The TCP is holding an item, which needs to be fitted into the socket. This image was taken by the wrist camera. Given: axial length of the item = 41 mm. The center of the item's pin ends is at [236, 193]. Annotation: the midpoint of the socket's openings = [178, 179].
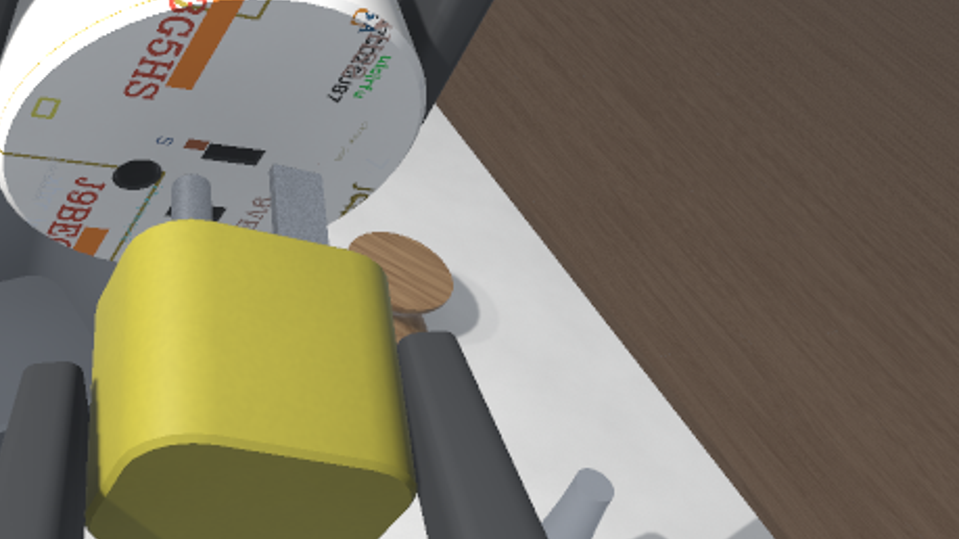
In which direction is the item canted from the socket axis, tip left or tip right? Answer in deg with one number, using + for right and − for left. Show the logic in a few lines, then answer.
Tip at [236, 193]
30 mm back along its center line: [245, 415]
If it were straight, that would be at [287, 420]
The difference has a component of 40.4 px left
At about 9.43 px/mm, that's 40.4 / 9.43 = 4.3 mm
Its back end leans asin(4.3 / 30) = 8° that way, so its tip points right
=> 8
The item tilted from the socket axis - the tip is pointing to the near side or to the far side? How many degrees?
5 deg to the far side
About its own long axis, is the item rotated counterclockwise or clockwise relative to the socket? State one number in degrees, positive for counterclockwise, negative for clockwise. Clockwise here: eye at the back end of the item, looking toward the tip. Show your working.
Across its tip, its midline runs from [173, 180] to [298, 207]
Matched to the socket, that would run from [174, 177] to [296, 209]
So it's rolled about 3° counterclockwise
=> 3
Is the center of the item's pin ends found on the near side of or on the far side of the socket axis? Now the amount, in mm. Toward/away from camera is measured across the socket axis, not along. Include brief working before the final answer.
Tip at [236, 193], socket at [178, 179]
Gap along the axis ≈ 9.3 mm
Pushed straight in, it lands at [223, 134]
Its miss has a component of 34.7 px to the near side
Scale that way ≈ 4.64 px/mm
Offset = 34.7 / 4.64 = 7.5 mm
=> 7.5 mm to the near side
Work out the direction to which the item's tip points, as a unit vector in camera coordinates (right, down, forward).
[-0.03, -0.69, 0.72]
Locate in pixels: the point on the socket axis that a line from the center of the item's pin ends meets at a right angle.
[190, 238]
